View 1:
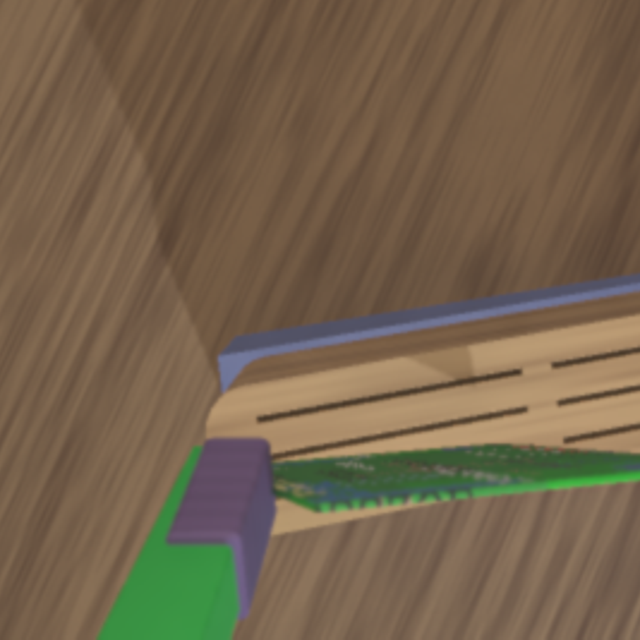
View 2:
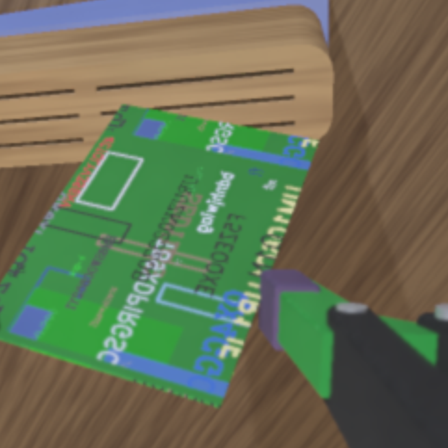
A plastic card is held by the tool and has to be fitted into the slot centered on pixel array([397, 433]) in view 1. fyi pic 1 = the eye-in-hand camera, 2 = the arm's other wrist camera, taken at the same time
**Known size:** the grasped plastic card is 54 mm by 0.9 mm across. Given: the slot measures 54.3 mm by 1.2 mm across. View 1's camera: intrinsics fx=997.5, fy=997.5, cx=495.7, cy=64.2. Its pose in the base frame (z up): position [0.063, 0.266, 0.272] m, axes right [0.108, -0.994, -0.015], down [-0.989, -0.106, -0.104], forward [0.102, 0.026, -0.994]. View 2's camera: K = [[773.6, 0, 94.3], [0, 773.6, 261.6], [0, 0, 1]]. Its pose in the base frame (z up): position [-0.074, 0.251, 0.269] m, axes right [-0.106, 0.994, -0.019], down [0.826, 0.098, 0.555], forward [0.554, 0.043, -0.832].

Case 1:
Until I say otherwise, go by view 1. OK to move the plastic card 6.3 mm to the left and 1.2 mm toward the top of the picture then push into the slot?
No. That move goes the wrong way. Swing the plastic card's back end 15 deg to the left and 11 deg toward the bottom of the picture, pivoting on its tip. Twist it 8 deg anticlockwise, as seen from its back end. Shift the plastic card 6.3 mm to the right and 1.2 mm toward the top of the picture. Then push it straight in.
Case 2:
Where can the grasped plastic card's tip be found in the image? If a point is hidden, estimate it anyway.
(364, 456)
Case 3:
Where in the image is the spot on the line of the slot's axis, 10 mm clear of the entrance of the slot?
(398, 446)
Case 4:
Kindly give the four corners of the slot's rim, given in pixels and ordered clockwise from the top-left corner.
(266, 454), (522, 406), (522, 413), (267, 461)
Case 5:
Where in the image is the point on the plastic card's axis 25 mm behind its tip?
(402, 462)
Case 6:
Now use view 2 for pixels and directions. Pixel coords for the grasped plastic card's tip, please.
(216, 122)
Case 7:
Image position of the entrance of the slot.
(194, 106)
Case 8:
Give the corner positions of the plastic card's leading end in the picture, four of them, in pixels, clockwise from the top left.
(127, 104), (313, 138), (313, 141), (127, 106)
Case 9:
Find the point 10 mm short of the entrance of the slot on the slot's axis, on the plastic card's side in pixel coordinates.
(193, 121)
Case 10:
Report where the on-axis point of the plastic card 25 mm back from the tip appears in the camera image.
(186, 179)
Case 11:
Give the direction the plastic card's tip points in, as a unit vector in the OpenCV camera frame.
[0.39, -0.67, 0.62]
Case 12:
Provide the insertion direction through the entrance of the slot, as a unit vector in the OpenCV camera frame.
[0.15, -0.57, 0.81]
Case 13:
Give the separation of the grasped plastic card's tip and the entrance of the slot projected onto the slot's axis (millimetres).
12.3 mm
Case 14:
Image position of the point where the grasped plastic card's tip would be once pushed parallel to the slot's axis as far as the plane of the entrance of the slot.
(217, 103)
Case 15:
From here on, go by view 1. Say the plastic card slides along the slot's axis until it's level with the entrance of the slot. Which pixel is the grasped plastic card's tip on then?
(365, 440)
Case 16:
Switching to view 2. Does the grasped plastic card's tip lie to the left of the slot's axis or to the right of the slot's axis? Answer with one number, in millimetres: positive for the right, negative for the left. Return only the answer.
6.3
